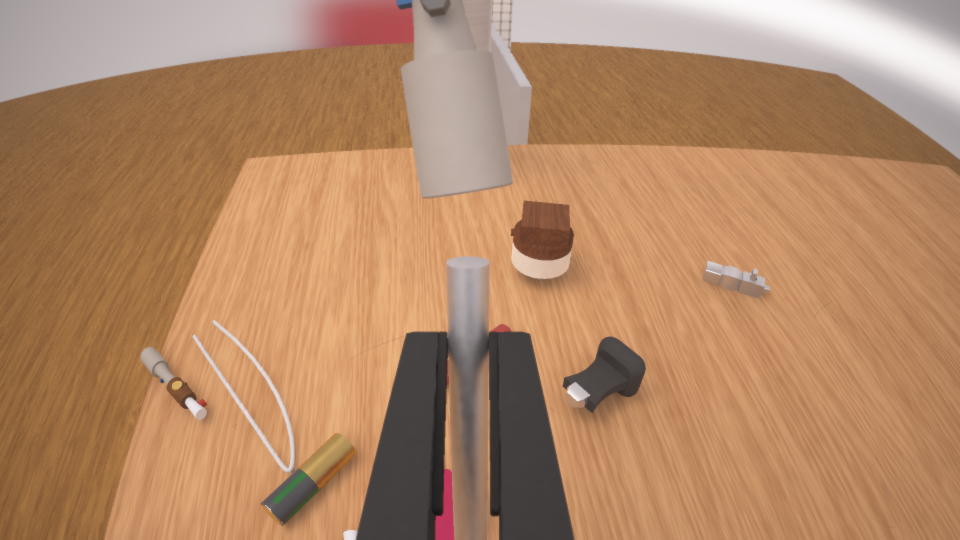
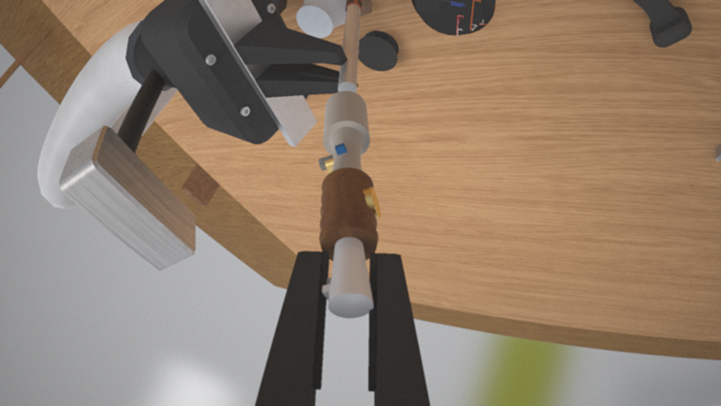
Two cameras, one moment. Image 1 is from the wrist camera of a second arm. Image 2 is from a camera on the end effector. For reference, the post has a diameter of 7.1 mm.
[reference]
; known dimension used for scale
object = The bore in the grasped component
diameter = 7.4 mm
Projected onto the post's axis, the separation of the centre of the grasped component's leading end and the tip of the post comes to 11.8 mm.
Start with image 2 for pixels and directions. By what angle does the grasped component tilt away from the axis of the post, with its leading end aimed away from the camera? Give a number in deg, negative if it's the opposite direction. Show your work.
Leading end at (345, 108)
50 mm back along its center line: (347, 202)
If it were straight, that would be at (337, 225)
The difference has a component of 20.6 px closer to the camera
At about 2.2 px/mm, that's 20.6 / 2.2 = 9.4 mm
Its rear end leans asin(9.4 / 50) = 11° that way, so its leading end points farther from the camera
Final answer: 11
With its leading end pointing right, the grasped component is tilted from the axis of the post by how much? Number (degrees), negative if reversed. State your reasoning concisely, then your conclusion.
Leading end at (345, 108)
50 mm back along its center line: (347, 202)
If it were straight, that would be at (337, 225)
The difference has a component of 8.2 px right
At about 3.75 px/mm, that's 8.2 / 3.75 = 2.2 mm
Its rear end leans asin(2.2 / 50) = 3° that way, so its leading end points left
Final answer: -3
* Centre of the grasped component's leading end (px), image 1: (467, 191)
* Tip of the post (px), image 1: (467, 262)
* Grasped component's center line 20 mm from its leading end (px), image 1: (447, 68)
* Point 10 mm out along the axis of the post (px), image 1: (467, 202)
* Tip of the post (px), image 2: (347, 89)
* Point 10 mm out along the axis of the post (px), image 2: (346, 105)
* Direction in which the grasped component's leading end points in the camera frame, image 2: [-0.04, -0.67, 0.74]
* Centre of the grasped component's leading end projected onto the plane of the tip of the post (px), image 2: (347, 89)
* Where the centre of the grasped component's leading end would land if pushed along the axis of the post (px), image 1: (467, 262)
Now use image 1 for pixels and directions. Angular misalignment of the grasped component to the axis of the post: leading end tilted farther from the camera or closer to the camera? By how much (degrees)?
7 degrees closer
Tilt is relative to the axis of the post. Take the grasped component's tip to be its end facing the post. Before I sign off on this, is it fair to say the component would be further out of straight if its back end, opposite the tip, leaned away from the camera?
Yes
